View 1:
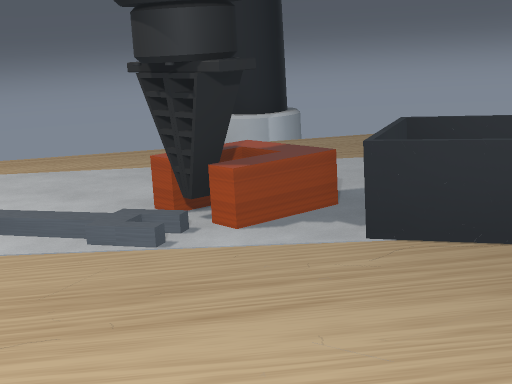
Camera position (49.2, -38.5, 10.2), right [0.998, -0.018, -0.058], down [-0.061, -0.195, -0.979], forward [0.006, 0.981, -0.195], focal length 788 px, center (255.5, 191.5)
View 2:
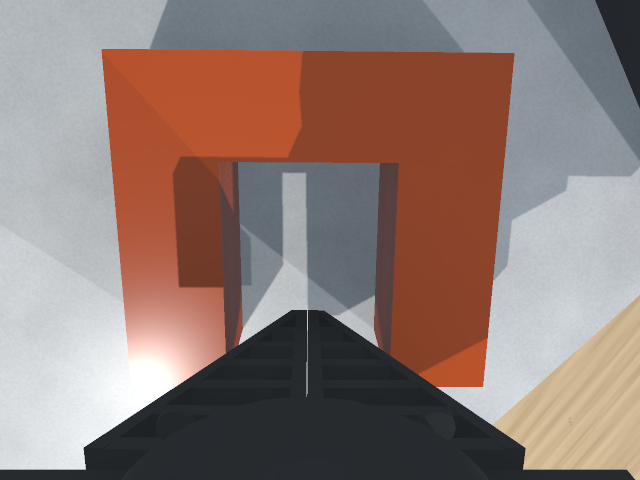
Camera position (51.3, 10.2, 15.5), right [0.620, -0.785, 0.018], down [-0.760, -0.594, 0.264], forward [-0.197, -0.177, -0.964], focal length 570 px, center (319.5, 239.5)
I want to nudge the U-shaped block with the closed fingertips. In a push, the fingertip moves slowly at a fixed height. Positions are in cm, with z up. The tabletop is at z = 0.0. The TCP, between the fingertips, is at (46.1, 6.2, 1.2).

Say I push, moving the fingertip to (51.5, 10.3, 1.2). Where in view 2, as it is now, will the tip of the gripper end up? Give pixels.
(310, 73)

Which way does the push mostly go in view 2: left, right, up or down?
up

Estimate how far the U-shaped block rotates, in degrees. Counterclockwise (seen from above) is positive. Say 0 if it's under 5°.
0

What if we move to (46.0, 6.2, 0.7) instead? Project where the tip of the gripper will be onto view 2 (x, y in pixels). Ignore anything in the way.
(304, 329)

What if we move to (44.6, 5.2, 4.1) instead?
(302, 460)

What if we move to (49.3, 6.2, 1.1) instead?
(383, 242)

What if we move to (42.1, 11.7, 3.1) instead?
(18, 358)
